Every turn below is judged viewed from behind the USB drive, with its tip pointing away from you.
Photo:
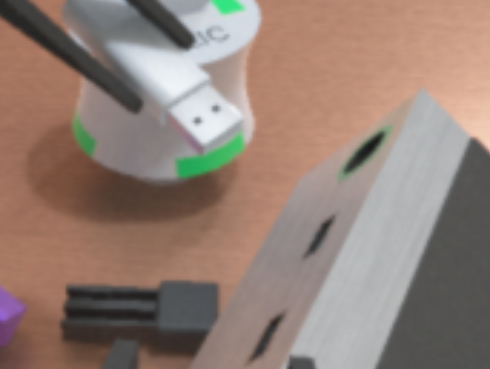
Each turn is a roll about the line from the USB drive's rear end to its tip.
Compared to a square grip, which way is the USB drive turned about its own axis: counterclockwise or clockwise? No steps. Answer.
counterclockwise
